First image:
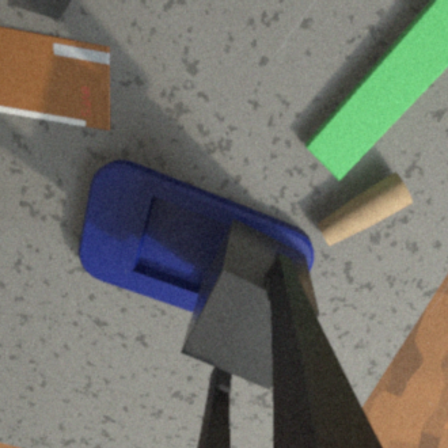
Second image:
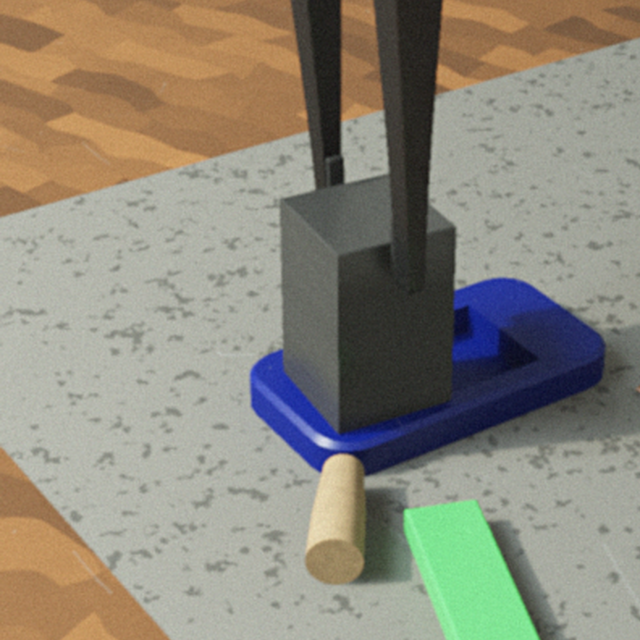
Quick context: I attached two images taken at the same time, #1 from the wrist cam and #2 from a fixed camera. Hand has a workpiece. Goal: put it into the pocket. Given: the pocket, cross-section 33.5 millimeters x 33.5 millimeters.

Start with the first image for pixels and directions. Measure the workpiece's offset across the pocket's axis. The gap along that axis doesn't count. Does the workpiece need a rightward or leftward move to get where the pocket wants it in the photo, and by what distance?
Leftward, 29.9 mm

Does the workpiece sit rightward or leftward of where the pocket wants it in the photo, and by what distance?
Rightward, 29.9 mm

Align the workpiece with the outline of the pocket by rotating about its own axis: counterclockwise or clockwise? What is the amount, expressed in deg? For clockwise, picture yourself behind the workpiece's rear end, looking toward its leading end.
Counterclockwise, 6°

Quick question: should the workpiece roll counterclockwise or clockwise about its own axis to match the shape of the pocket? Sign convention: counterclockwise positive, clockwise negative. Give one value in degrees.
6
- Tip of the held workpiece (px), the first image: (252,270)
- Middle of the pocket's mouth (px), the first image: (181,249)
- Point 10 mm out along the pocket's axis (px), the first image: (177,258)
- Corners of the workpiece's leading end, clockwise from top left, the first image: (233,218), (305,254), (268,316), (200,285)
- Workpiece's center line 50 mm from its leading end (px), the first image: (248,331)
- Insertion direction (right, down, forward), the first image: [0.01, -0.50, 0.87]
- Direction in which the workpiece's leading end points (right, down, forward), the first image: [0.01, -0.50, 0.87]
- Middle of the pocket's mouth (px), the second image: (454,349)
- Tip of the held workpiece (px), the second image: (366,386)
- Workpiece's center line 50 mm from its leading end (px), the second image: (367,219)
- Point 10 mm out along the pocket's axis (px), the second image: (455,318)
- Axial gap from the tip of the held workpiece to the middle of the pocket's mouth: 0.1 mm
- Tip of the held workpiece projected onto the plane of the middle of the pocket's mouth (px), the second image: (366,387)
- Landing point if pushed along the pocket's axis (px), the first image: (252,269)
